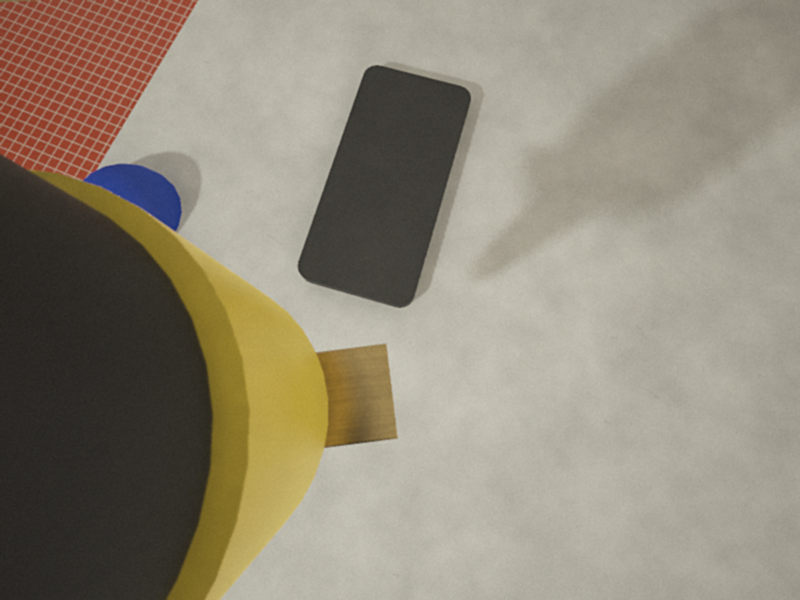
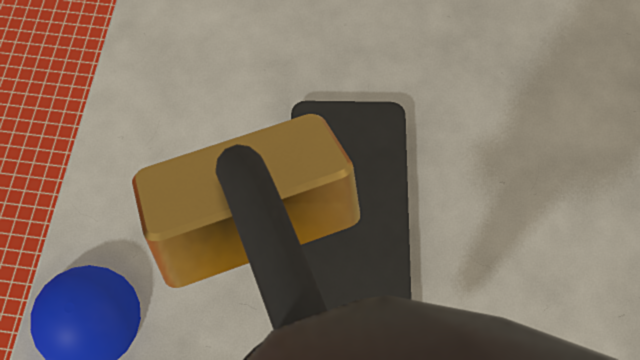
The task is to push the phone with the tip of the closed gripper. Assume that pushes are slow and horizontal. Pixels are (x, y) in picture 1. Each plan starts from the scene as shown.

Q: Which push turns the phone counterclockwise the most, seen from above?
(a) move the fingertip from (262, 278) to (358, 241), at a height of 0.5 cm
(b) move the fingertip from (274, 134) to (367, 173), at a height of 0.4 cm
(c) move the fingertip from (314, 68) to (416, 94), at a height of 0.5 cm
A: (a)

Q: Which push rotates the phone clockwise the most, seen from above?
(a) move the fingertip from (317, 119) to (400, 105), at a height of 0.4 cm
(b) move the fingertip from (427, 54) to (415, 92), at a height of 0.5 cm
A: (a)

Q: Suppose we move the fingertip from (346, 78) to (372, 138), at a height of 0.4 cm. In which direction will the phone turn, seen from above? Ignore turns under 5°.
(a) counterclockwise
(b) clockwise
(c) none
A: b

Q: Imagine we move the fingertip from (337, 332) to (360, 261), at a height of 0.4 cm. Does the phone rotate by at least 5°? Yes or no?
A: No

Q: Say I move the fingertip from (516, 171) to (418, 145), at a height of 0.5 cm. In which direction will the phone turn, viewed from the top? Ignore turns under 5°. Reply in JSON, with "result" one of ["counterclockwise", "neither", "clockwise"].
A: {"result": "counterclockwise"}

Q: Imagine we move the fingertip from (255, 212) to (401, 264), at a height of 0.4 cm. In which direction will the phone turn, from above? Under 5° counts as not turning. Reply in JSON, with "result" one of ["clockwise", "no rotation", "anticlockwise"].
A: {"result": "anticlockwise"}
